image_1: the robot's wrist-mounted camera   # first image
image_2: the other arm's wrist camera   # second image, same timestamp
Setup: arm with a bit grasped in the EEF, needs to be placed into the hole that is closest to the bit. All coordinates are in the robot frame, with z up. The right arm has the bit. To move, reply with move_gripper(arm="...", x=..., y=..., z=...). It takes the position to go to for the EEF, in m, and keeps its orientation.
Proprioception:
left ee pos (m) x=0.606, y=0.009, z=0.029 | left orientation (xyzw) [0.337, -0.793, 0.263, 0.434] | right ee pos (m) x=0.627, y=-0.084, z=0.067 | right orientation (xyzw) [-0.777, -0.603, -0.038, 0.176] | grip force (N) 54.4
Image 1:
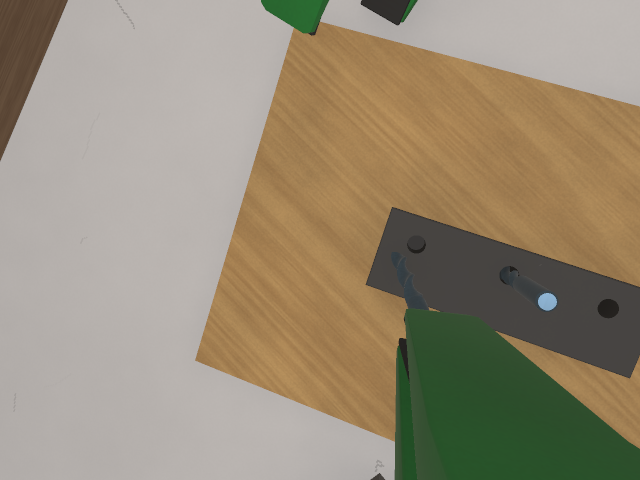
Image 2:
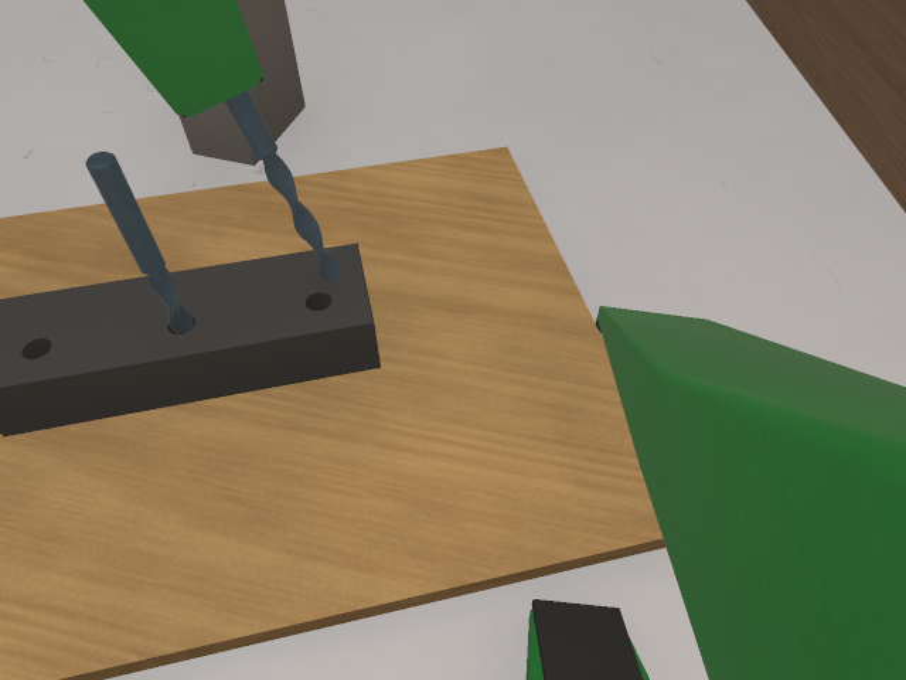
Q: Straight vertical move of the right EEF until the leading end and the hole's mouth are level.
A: move_gripper(arm="right", x=0.627, y=-0.084, z=0.065)
